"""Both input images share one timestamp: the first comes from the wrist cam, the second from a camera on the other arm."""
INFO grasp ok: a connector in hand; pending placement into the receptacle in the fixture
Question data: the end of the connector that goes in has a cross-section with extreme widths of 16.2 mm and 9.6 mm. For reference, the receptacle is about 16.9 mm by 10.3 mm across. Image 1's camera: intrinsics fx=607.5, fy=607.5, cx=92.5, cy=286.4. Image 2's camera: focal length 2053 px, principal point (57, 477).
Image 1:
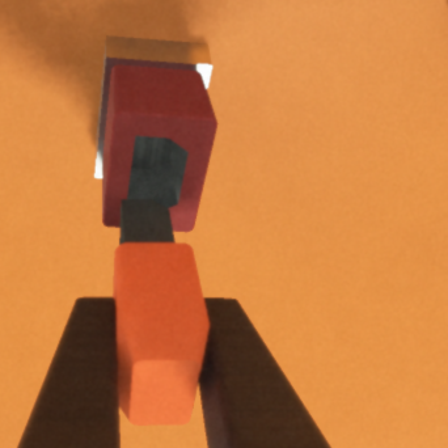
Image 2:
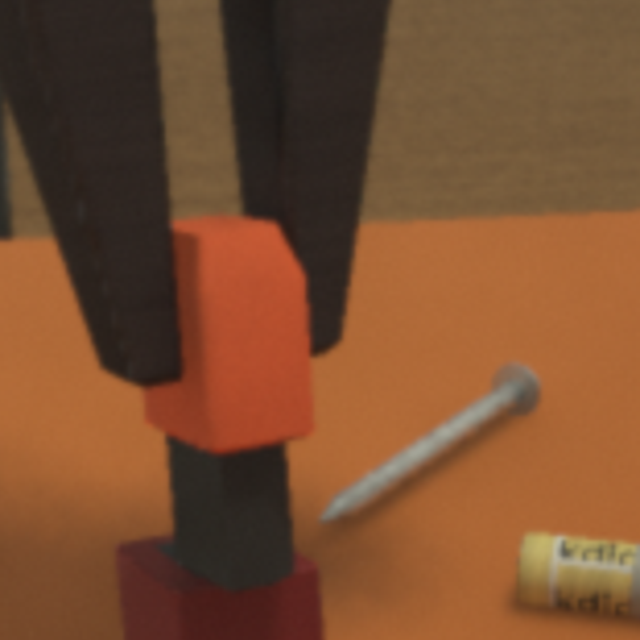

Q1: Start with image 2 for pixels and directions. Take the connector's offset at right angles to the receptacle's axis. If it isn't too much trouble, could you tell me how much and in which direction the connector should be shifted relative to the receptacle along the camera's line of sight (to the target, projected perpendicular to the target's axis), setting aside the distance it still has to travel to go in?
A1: 12 mm away from the camera
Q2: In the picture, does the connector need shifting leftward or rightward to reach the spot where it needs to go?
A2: It needs shifting leftward.
